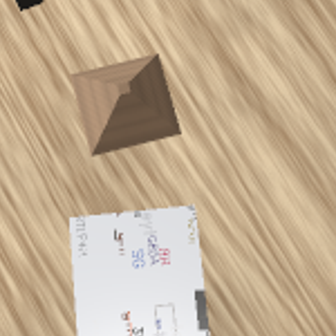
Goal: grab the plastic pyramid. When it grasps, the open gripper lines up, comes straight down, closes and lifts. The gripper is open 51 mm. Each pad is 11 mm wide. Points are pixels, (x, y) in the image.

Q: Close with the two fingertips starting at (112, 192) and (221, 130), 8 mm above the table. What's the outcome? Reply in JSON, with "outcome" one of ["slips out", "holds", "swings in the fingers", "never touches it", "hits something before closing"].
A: {"outcome": "never touches it"}
